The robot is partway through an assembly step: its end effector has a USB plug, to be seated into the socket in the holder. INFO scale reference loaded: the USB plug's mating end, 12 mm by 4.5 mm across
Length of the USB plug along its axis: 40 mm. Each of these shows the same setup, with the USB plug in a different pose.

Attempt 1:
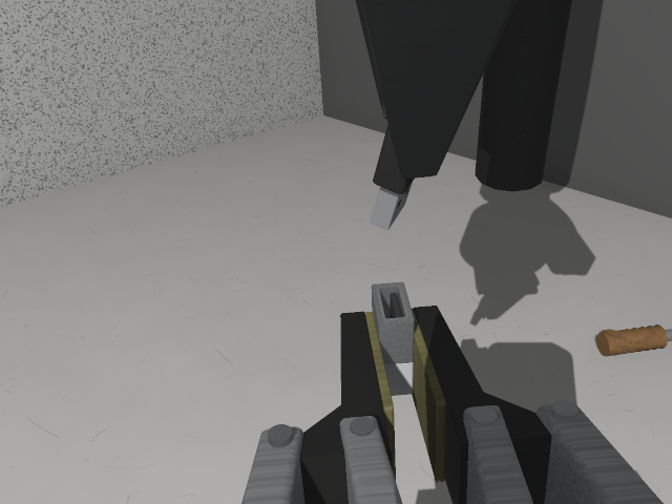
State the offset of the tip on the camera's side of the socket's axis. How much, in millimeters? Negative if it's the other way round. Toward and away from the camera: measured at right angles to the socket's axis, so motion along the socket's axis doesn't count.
-5
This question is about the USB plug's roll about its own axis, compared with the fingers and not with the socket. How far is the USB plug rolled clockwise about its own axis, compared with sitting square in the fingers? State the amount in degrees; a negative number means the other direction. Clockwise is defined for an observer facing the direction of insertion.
28.2
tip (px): [387, 213]
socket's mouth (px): [391, 302]
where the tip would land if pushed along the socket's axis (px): [388, 290]

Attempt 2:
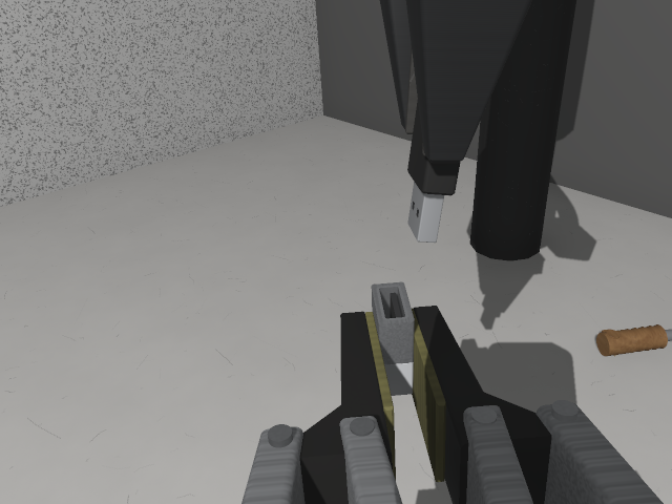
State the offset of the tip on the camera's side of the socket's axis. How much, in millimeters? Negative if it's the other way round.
-4
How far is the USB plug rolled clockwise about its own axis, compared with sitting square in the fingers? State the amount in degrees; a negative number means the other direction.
-0.2
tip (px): [421, 233]
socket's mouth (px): [391, 302]
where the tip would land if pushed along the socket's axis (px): [419, 292]

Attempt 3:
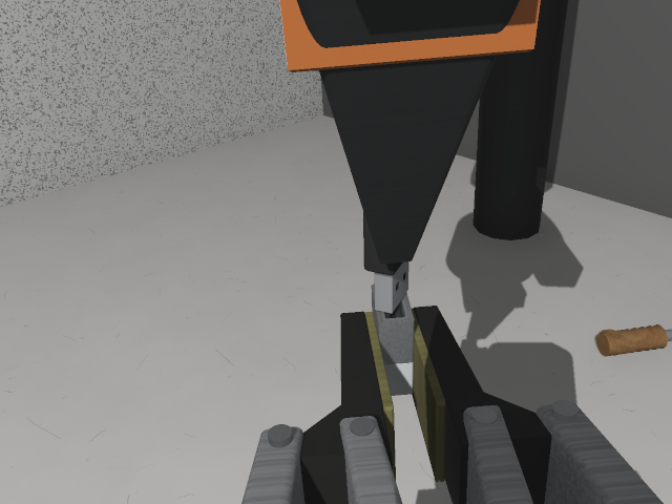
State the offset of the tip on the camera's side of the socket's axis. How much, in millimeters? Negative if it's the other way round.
0
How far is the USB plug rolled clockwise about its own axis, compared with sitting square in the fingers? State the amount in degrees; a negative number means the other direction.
28.4
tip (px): [391, 299]
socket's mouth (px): [391, 302]
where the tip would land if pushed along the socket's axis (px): [391, 302]

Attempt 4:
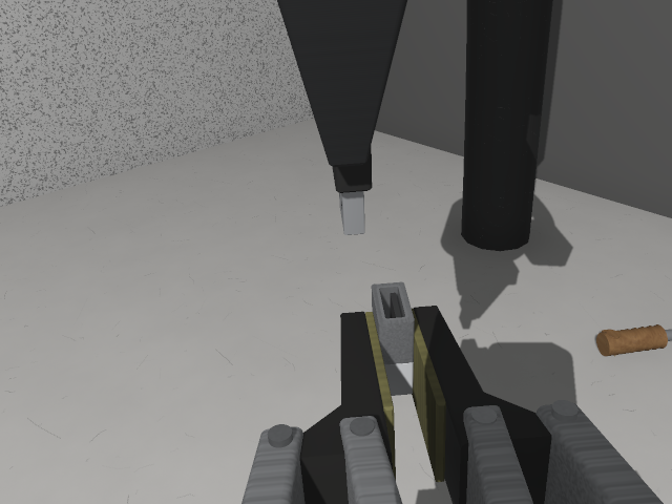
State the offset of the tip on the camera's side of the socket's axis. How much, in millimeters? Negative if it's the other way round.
1
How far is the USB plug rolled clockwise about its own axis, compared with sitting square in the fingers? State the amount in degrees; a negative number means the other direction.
0.0
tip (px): [352, 220]
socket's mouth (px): [391, 302]
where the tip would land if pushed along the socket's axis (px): [356, 305]

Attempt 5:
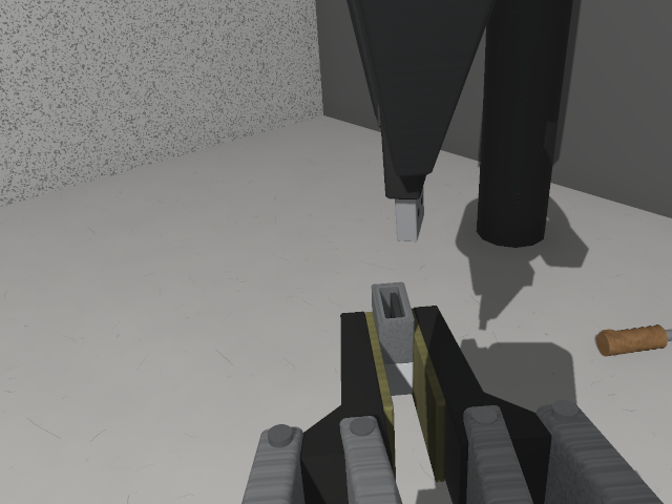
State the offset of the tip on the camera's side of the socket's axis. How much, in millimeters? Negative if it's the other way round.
-2
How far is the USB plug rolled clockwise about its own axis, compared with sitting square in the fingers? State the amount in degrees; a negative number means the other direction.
18.2
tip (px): [411, 227]
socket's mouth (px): [391, 302]
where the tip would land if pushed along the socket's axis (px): [409, 297]

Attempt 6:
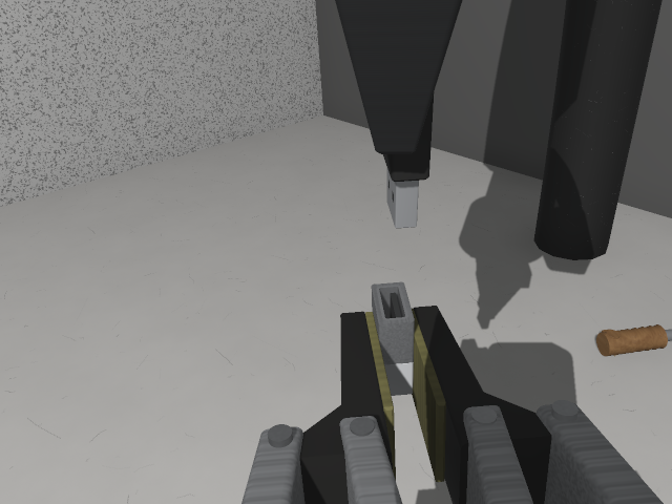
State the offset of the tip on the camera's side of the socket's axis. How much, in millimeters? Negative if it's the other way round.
5
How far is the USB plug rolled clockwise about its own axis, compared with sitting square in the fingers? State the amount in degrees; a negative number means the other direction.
-9.2
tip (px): [401, 213]
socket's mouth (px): [391, 302]
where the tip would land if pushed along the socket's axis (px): [400, 315]

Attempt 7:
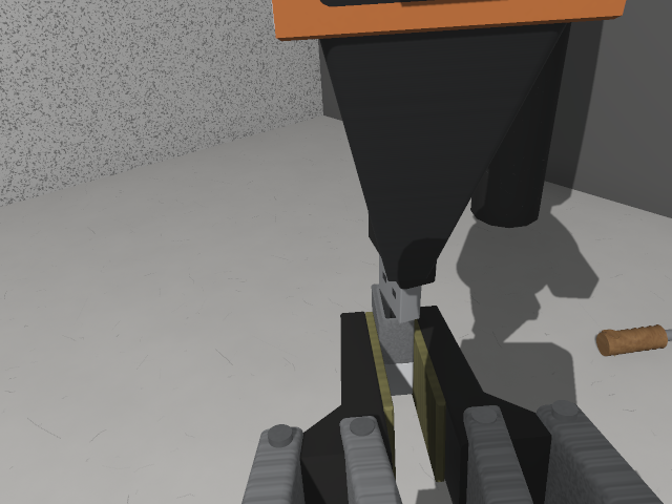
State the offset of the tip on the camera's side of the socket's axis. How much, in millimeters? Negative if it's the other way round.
15
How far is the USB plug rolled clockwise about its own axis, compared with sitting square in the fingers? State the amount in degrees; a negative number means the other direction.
-13.8
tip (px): [398, 302]
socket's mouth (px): [391, 302]
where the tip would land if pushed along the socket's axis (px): [398, 342]
